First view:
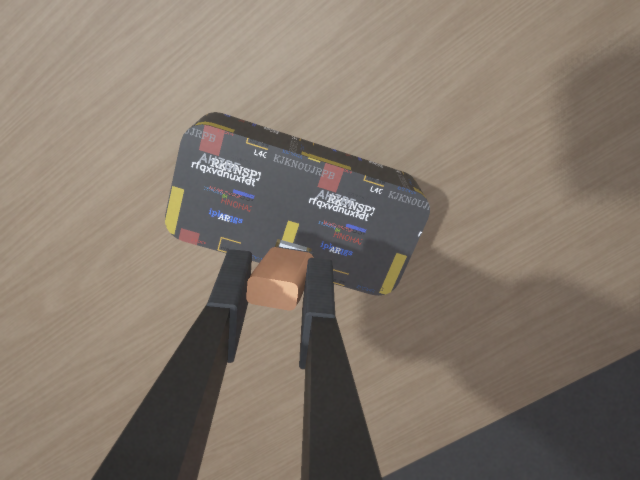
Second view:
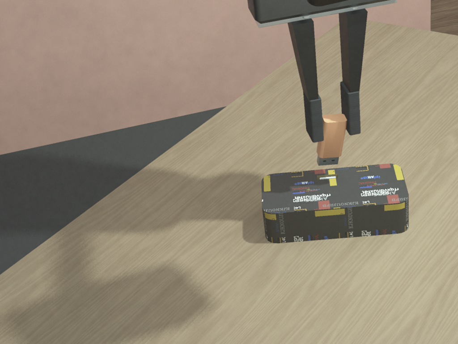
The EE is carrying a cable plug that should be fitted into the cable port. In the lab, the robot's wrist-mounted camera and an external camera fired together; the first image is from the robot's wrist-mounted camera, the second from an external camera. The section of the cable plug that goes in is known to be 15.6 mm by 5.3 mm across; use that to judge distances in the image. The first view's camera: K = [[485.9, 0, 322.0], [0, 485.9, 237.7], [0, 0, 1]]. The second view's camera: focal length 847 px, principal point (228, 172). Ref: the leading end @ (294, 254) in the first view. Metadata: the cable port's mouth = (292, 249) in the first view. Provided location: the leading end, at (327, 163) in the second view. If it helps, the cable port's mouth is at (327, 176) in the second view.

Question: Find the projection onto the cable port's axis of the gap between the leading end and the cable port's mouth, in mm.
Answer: 16 mm

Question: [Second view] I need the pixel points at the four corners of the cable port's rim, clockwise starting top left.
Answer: (317, 175), (337, 173), (338, 178), (317, 179)

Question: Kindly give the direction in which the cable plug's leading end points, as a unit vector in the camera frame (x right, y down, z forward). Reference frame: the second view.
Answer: [-0.05, 0.77, 0.63]

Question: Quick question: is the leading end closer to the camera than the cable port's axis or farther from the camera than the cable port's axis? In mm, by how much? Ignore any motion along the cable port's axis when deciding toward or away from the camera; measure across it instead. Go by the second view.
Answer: Closer, 6 mm

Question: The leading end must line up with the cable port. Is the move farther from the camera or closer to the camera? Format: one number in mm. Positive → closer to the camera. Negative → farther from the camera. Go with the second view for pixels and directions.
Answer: -6

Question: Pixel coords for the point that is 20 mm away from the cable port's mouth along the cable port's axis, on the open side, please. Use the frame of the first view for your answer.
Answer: (290, 270)

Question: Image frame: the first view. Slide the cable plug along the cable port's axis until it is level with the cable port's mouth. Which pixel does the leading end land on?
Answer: (296, 238)

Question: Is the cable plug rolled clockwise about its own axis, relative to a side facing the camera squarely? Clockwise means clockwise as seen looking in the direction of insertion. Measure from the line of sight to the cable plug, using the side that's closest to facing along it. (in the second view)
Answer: No

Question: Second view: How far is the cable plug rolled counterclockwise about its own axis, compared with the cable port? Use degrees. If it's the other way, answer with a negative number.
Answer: 11.4

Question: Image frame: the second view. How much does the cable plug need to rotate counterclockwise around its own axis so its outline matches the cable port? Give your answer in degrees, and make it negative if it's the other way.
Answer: -11.4

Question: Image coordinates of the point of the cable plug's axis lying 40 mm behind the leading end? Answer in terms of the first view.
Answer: (273, 290)

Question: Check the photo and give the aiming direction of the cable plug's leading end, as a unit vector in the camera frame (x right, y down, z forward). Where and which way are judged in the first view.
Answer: [0.12, -0.27, 0.96]

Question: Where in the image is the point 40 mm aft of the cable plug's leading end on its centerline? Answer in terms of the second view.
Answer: (334, 120)

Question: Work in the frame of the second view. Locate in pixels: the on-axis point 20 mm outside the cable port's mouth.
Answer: (326, 155)

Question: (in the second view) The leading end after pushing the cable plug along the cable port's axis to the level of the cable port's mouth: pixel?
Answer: (328, 180)

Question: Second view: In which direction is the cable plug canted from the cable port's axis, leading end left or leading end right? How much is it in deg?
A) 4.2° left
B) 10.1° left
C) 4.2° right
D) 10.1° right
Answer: B

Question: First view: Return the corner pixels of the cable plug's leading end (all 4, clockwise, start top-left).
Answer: (277, 246), (313, 252), (312, 263), (275, 257)

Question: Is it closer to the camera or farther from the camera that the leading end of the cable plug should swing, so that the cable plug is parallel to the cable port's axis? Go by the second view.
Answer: Closer

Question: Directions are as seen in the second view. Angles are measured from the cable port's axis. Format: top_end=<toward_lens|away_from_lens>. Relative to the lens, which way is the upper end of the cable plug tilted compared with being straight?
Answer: top_end=toward_lens
